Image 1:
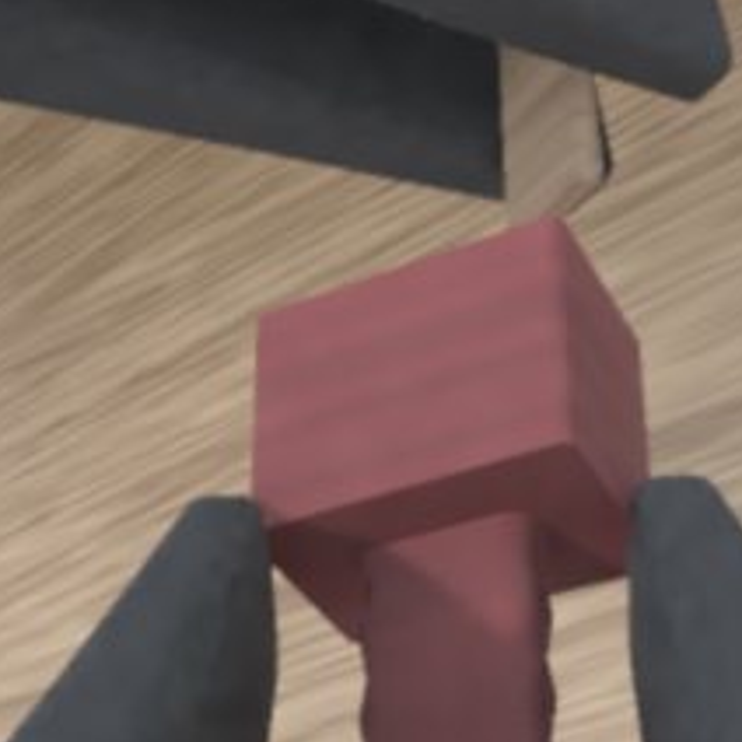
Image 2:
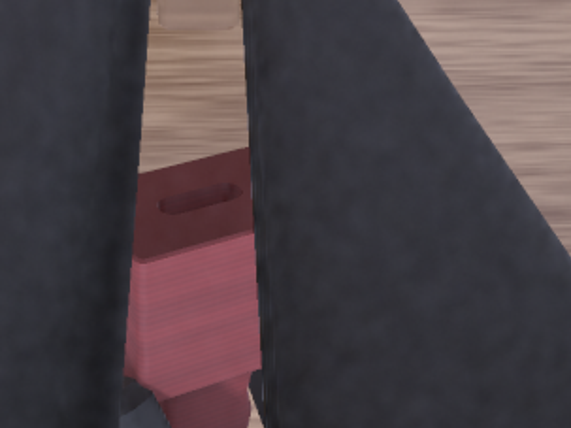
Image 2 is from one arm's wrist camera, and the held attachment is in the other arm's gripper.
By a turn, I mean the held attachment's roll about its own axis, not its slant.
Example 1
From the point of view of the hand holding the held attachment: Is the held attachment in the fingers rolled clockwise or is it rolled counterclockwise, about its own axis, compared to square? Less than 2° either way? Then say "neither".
Counterclockwise
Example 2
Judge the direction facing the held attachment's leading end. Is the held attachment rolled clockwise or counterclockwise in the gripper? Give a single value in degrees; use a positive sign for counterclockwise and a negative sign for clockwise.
-23
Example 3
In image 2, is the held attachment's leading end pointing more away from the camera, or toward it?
Toward
